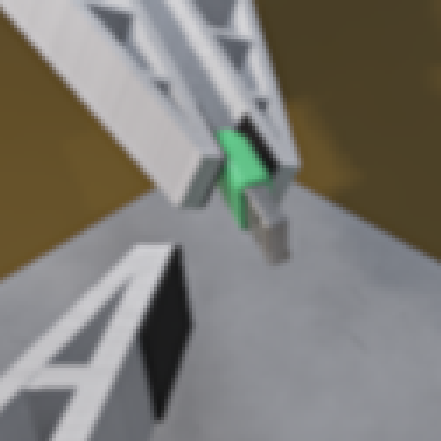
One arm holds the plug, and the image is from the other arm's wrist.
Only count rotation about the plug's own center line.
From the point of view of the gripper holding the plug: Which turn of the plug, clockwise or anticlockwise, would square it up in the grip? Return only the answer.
anticlockwise
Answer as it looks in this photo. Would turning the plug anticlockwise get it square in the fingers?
no
